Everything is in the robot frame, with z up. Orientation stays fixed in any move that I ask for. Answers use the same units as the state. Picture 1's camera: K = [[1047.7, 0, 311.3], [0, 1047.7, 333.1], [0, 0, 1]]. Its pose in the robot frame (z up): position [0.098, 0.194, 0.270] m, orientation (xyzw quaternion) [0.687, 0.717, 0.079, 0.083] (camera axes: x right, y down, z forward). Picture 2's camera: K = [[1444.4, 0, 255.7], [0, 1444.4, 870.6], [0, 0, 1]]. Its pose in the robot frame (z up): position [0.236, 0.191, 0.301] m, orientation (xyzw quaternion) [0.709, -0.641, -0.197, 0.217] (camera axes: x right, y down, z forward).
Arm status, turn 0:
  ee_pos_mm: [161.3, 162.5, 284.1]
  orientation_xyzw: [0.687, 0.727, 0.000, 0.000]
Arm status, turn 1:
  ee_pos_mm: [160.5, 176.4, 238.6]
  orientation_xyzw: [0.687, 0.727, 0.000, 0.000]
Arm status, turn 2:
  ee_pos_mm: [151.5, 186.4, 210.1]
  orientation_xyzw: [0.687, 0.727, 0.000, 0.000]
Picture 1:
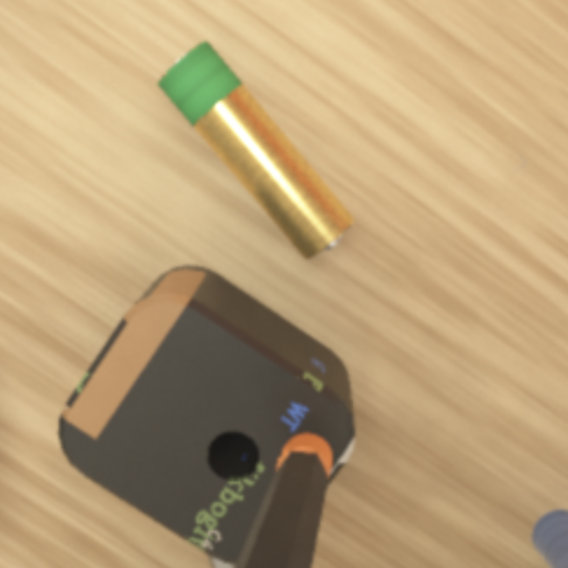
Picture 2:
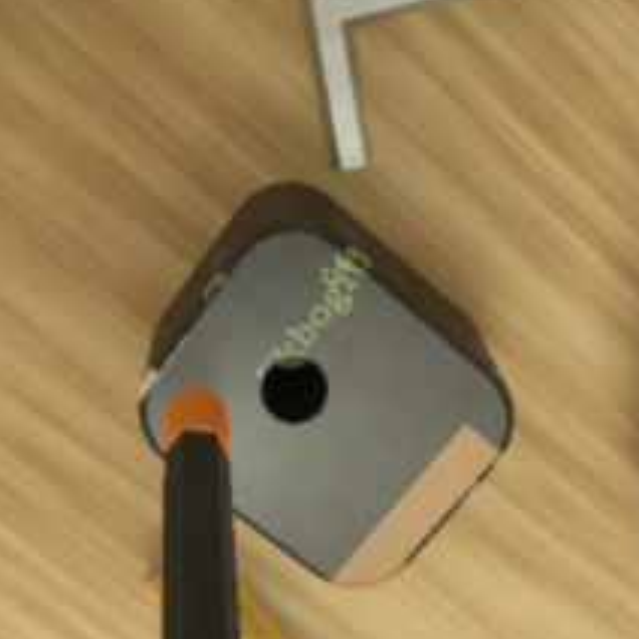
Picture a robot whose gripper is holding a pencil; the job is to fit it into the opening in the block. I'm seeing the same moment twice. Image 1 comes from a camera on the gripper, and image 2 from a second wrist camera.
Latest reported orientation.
[0.687, 0.727, 0.000, 0.000]

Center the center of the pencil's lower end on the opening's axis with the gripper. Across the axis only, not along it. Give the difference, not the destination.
[3.2, -15.1, 0.0]

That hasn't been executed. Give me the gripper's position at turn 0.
[161.3, 162.5, 284.1]
